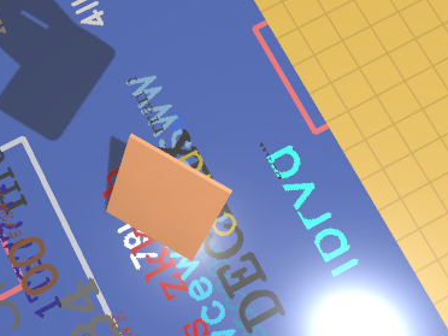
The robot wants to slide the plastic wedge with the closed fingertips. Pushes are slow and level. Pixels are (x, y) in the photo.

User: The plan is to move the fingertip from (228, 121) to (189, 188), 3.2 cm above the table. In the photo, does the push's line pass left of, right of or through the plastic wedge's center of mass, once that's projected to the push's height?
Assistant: Right of it

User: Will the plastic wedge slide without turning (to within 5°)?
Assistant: No.
